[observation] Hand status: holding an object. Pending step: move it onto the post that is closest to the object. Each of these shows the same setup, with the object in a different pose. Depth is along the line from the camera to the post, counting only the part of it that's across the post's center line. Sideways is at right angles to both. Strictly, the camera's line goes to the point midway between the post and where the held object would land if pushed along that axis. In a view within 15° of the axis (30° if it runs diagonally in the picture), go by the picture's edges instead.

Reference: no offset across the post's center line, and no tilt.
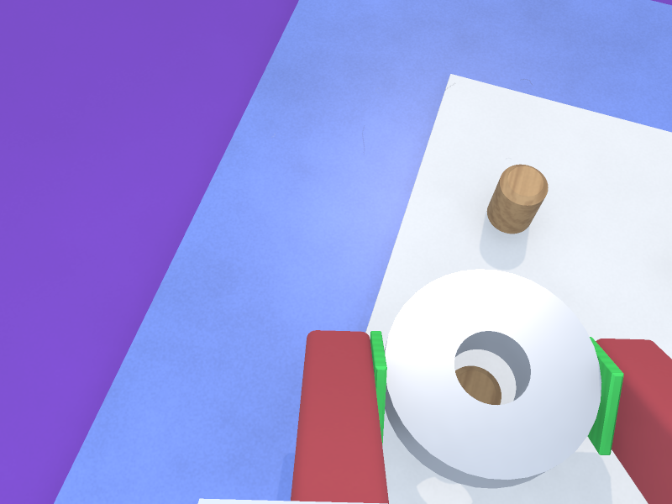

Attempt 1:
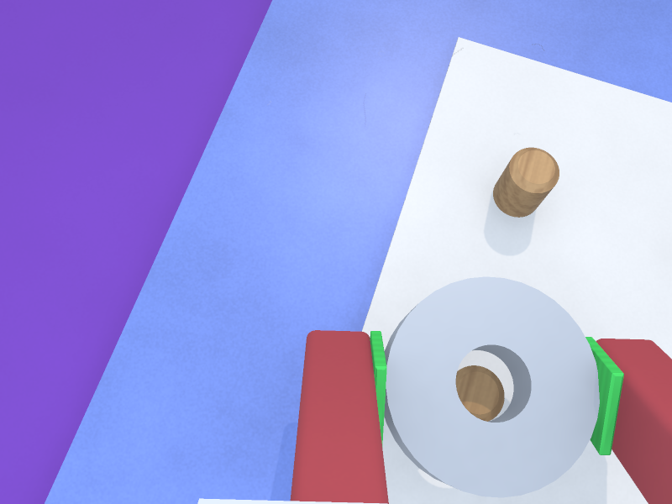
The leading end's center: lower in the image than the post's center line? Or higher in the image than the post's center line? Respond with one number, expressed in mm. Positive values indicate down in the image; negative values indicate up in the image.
-1.1

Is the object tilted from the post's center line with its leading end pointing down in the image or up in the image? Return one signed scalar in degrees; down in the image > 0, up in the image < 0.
-6

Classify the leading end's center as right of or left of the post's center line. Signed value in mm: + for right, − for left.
-0.4

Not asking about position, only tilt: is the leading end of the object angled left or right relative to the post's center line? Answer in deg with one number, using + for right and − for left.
0

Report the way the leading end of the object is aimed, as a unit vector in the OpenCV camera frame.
[-0.06, 0.23, 0.97]

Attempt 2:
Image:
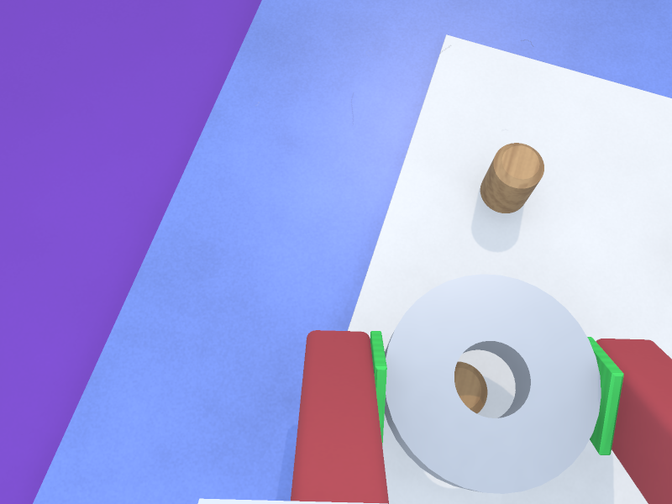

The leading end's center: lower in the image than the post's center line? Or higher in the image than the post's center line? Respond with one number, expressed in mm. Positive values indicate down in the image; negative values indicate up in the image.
-0.5

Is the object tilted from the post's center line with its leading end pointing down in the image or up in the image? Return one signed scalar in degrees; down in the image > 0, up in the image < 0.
-3

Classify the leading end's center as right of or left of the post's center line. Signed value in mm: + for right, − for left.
+4.0

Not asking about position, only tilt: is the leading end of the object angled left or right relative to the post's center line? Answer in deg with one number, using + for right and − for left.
0

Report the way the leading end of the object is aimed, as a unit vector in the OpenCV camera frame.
[-0.01, 0.29, 0.96]

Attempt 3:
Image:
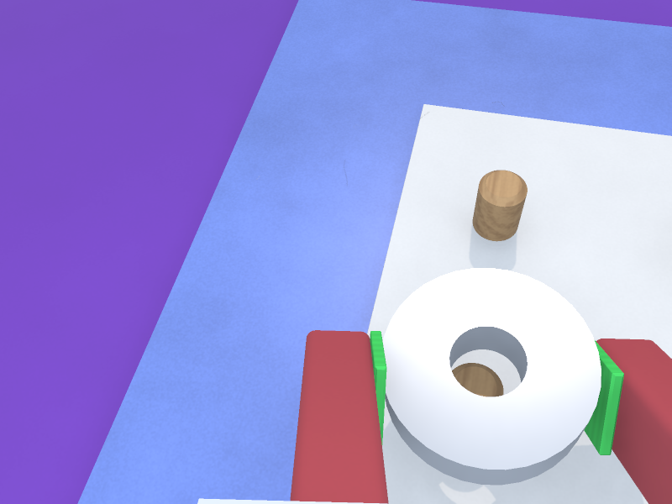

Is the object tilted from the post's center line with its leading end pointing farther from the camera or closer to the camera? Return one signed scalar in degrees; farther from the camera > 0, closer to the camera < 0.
+3

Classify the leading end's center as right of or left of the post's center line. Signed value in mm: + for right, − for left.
+1.7

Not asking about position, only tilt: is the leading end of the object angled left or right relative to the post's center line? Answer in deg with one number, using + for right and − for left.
+2

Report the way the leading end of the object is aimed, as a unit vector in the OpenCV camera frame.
[0.12, 0.53, 0.84]

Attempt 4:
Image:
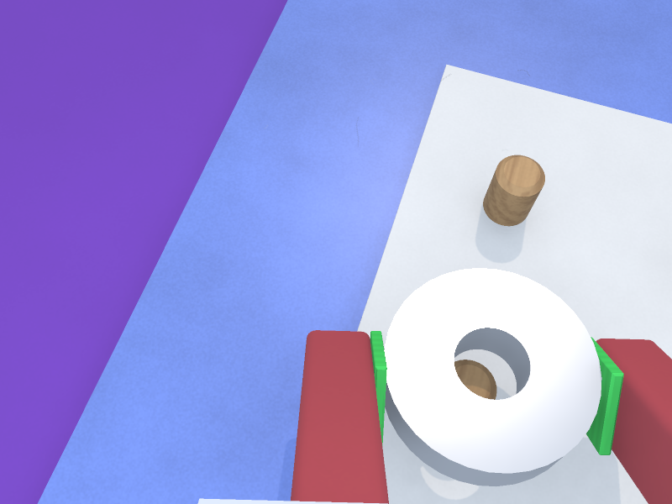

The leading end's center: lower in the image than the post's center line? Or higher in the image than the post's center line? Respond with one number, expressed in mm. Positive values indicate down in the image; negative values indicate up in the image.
0.0

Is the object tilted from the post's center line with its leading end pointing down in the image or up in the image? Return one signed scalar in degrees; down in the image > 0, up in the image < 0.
+4

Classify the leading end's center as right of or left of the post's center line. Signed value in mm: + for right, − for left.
+2.0

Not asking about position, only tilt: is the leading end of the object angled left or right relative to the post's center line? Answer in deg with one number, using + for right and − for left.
+1

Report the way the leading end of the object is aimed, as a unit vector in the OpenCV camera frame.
[-0.01, 0.50, 0.86]

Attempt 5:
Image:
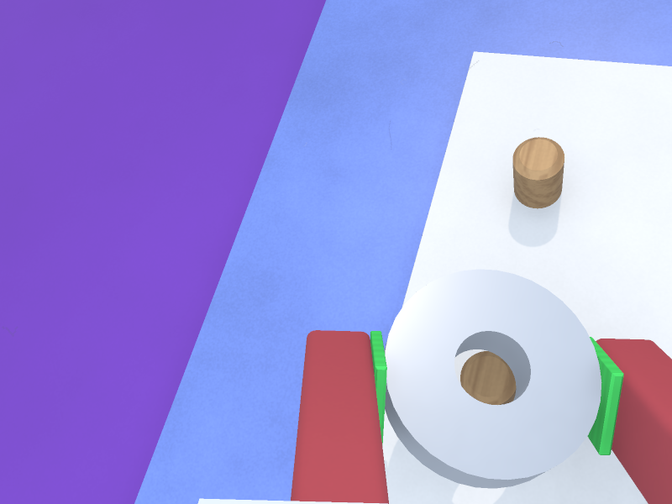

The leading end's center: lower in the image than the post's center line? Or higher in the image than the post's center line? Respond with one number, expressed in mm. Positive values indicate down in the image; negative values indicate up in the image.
+3.0

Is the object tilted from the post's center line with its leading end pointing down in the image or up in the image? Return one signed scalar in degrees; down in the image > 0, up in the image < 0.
+2

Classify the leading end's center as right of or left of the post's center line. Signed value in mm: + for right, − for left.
-1.6

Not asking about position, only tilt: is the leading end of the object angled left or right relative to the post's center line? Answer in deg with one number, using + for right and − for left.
-15

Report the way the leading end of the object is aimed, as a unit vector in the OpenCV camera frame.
[-0.02, 0.45, 0.89]

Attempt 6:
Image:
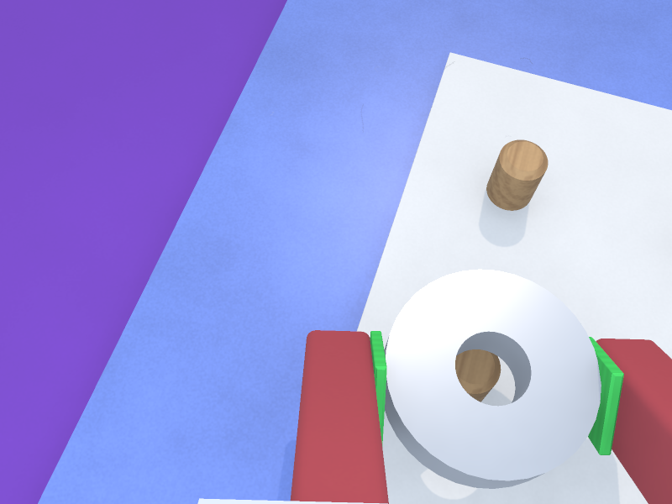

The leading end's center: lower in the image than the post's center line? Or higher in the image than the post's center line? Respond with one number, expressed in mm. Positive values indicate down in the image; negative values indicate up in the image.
+5.1

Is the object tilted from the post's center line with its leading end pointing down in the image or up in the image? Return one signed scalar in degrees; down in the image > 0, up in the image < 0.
0

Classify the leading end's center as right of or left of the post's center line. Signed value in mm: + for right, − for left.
+0.3

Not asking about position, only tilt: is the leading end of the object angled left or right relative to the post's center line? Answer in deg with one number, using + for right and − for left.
-1

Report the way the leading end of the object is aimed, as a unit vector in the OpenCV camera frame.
[-0.04, 0.44, 0.90]

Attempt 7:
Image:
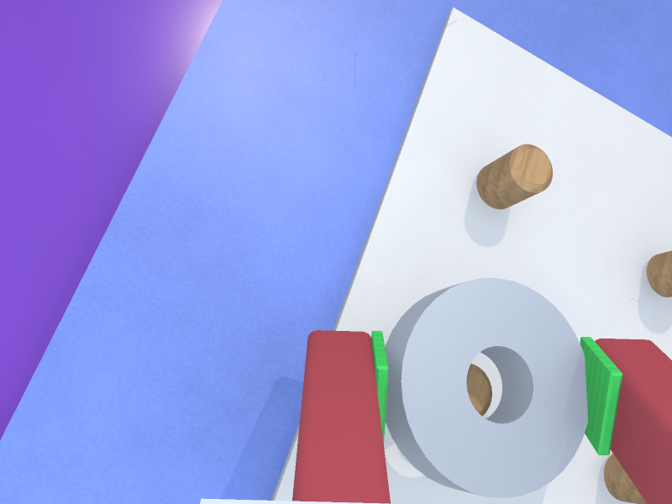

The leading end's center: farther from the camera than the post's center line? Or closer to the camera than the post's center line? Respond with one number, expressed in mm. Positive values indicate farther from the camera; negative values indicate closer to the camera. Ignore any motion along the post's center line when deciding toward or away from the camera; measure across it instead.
-1.0

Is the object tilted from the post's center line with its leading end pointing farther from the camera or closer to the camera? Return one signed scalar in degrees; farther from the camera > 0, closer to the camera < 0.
+1

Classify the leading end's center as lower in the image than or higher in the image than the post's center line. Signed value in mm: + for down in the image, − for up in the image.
-1.3

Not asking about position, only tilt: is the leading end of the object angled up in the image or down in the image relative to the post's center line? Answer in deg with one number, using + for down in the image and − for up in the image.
0

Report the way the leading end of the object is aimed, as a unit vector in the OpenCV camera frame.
[-0.32, 0.20, 0.93]
